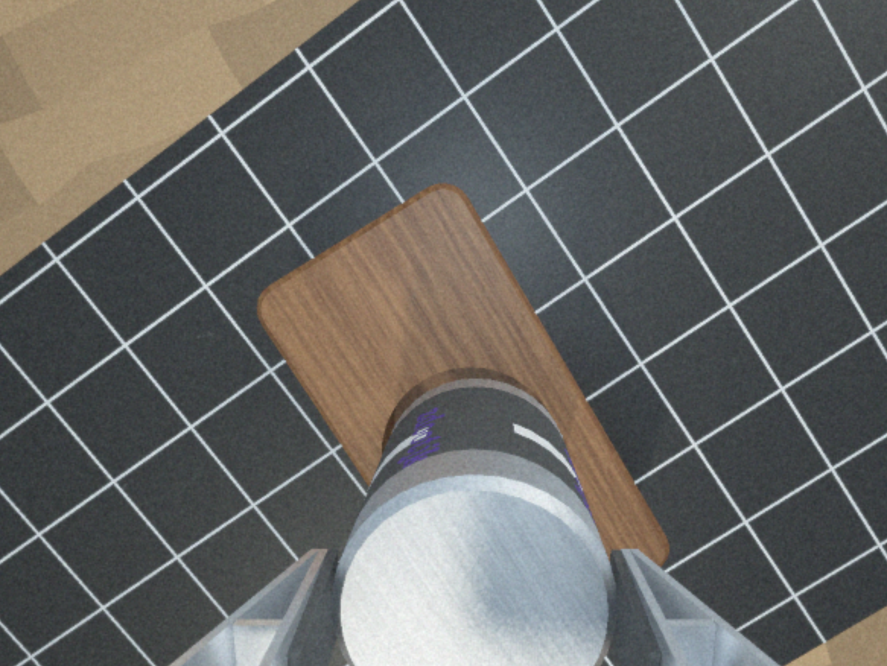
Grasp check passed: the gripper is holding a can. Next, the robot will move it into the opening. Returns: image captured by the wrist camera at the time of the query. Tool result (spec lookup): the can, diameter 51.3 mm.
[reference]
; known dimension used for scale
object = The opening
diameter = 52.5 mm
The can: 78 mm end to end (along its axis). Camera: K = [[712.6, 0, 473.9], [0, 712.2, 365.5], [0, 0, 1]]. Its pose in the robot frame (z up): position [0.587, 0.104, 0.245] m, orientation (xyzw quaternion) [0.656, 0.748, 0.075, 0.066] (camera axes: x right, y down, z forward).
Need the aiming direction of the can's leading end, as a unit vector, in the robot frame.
[-0.01, 0.01, -1.00]
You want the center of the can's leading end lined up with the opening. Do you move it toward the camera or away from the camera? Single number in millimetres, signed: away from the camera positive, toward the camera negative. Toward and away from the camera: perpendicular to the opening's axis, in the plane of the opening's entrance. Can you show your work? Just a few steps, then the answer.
Leading end at (476, 465), opening at (470, 454)
Gap along the axis ≈ 9.0 mm
Pushed straight in, it lands at (476, 454)
Its miss has a component of 0.7 px away from the camera
Scale that way ≈ 3.23 px/mm
Offset = 0.7 / 3.23 = 0.2 mm
So: -0.2
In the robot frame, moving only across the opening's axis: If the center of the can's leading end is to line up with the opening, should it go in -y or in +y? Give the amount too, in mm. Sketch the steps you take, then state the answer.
Move right ≈ -1.7 mm, along [-0.12, 0.99, 0.00]
Move away from the camera ≈ -0.2 mm, along [0.99, 0.12, 0.00]
y: -1.7 × 0.99 + -0.2 × 0.12 = -1.7 mm
So: -y, 1.7 mm
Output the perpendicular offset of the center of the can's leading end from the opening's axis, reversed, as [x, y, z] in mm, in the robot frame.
[0.0, -1.7, 0.0]
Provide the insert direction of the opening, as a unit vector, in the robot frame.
[0.00, 0.00, -1.00]
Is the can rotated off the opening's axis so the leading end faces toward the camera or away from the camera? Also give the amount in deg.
toward, 1°
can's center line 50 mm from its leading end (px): (475, 545)
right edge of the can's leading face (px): (559, 465)
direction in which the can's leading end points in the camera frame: [0.01, -0.21, 0.98]
